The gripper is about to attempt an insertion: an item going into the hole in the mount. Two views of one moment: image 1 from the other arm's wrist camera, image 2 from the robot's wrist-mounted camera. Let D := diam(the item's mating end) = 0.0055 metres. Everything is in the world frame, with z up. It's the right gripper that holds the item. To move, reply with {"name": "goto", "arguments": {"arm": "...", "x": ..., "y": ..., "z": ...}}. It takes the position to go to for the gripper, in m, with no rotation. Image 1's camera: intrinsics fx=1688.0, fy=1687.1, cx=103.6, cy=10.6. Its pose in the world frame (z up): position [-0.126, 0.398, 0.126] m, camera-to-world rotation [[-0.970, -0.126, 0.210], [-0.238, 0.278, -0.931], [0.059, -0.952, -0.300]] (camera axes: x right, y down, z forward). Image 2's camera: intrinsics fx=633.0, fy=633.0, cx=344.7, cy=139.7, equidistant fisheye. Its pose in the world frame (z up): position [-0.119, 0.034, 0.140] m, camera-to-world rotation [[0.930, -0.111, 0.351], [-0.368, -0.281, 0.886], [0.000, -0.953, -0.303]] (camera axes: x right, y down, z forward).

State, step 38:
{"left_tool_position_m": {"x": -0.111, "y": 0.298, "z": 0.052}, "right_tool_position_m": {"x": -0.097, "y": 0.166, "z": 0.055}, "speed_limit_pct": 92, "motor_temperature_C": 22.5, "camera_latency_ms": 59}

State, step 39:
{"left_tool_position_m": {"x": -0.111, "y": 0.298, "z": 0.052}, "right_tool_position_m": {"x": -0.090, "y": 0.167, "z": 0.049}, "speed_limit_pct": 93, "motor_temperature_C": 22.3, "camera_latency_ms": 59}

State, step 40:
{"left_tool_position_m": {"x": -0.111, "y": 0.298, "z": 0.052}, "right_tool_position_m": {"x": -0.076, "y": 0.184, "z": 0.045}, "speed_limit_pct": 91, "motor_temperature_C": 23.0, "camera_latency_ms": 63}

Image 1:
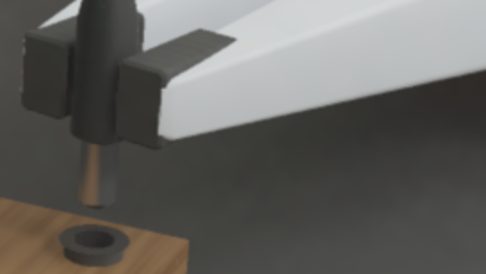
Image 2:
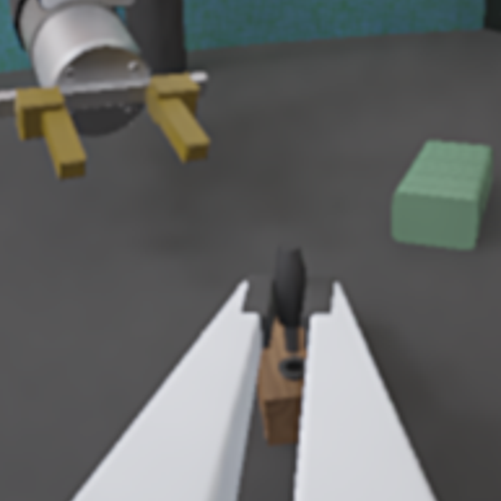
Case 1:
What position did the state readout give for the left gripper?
{"x": -0.111, "y": 0.298, "z": 0.052}
